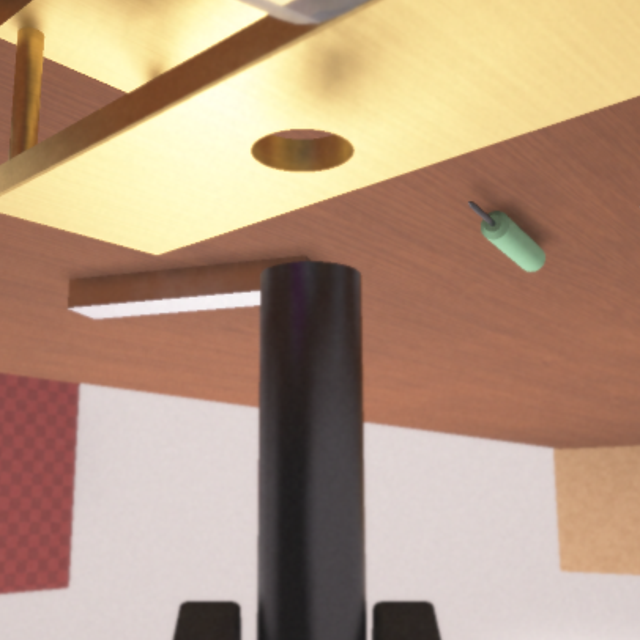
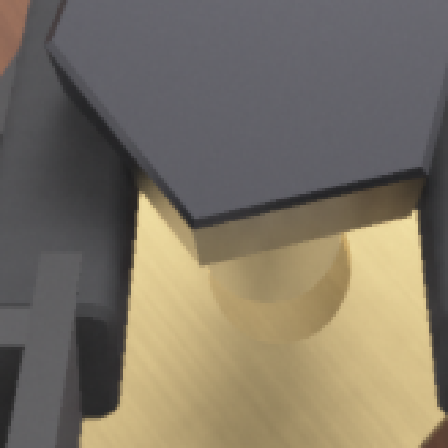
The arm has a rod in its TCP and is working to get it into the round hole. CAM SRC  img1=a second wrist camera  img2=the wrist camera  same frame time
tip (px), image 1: (310, 276)
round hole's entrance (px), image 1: (302, 151)
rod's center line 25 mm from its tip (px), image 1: (311, 439)
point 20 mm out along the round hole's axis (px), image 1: (302, 274)
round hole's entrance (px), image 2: (279, 262)
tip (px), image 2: (268, 218)
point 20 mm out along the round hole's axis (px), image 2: (280, 226)
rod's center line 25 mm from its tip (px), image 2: (268, 166)
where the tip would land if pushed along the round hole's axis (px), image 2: (268, 255)
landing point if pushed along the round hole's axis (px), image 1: (310, 154)

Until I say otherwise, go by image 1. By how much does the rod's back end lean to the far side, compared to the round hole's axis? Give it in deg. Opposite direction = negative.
-1

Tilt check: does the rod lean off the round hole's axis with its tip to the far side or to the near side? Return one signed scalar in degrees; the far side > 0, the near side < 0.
1

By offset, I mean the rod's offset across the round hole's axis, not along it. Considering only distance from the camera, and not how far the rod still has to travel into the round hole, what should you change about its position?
Move it closer to the camera

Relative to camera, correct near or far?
Near

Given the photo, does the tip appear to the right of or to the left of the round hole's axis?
right

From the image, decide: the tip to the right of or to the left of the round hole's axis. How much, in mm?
1.2 mm right

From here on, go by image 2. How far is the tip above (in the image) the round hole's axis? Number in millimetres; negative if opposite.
0.8
